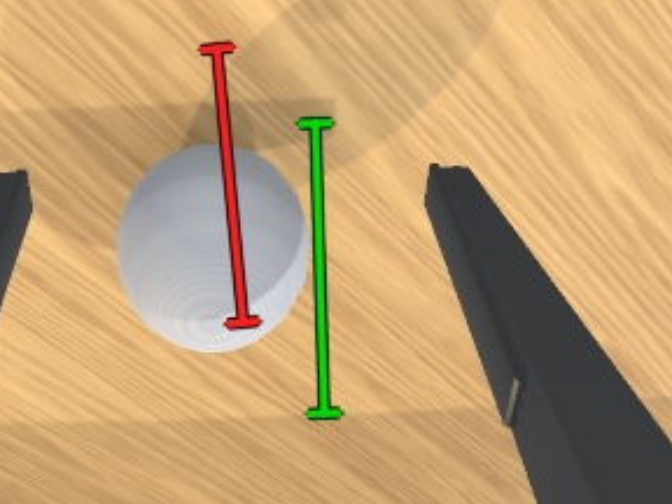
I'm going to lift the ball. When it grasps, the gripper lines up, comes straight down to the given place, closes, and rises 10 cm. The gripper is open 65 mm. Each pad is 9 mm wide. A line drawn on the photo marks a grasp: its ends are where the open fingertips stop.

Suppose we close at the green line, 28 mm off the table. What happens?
The fingers miss it, and close on air.
